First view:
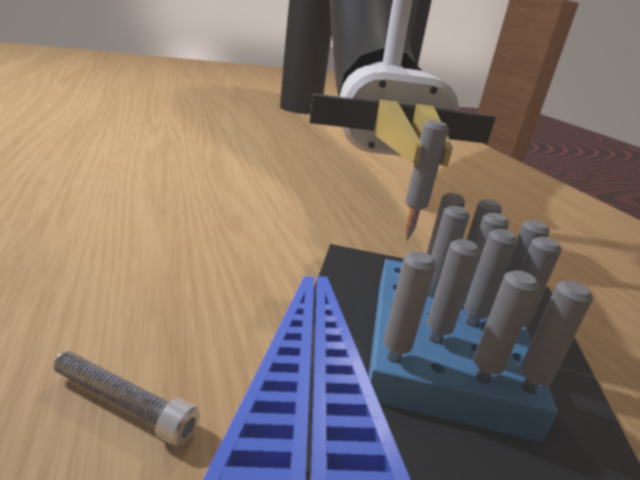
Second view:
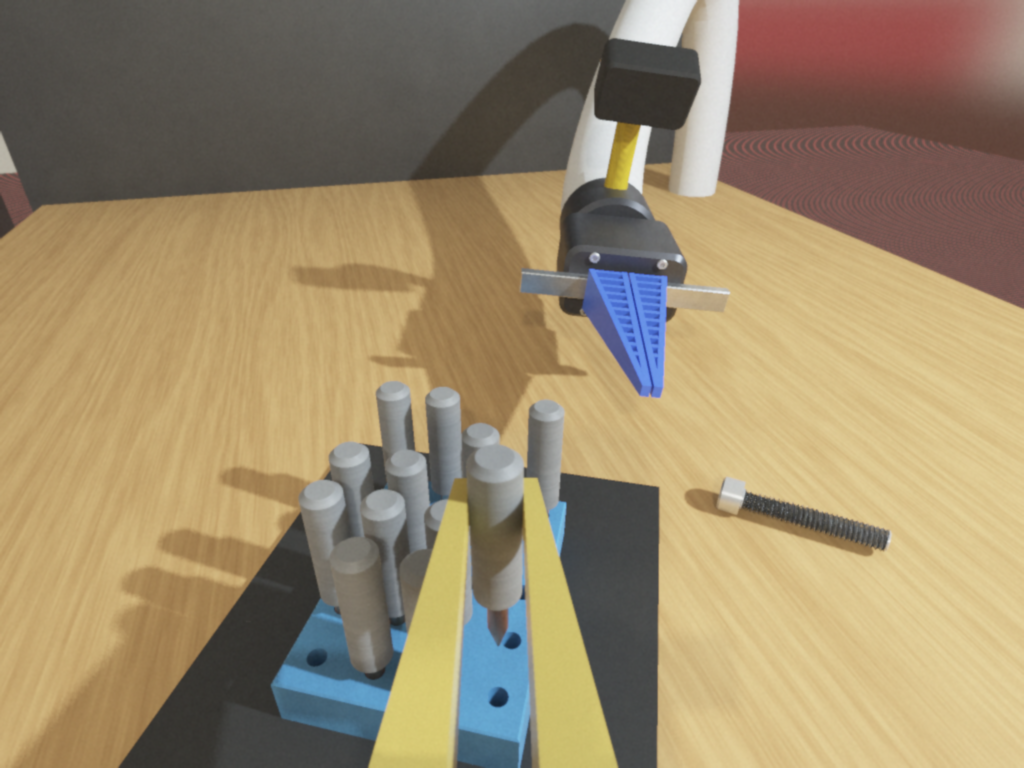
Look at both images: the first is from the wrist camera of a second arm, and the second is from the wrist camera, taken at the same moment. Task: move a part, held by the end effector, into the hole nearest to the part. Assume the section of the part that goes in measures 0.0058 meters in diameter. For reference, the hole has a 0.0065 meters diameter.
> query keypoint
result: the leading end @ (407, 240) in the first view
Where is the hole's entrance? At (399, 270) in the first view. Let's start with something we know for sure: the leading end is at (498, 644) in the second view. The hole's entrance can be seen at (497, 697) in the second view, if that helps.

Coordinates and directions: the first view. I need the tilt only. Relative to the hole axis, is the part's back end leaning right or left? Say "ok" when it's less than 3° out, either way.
ok

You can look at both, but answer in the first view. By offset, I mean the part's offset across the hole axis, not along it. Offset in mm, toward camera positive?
2.0 mm

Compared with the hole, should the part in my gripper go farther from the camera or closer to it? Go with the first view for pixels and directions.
It should go farther from the camera.
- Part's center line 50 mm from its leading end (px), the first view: (428, 156)
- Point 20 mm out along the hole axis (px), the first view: (406, 241)
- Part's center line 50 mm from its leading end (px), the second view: (495, 514)
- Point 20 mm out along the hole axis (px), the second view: (497, 655)
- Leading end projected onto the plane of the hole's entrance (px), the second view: (498, 690)
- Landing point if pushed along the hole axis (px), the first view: (399, 272)
